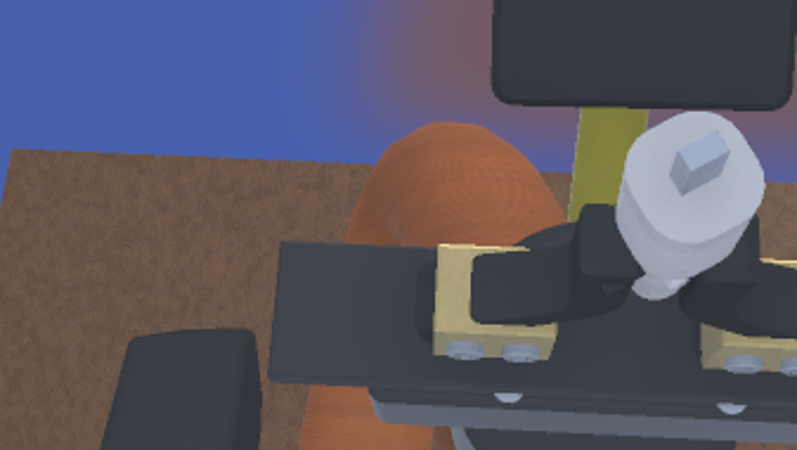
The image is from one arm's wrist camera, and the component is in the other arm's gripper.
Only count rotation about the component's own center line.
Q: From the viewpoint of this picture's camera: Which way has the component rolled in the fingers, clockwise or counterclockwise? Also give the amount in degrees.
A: 30° counterclockwise
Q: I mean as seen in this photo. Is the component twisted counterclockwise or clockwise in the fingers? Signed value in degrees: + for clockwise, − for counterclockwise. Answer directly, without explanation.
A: -30
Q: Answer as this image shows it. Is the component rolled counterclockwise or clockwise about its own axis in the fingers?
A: Counterclockwise
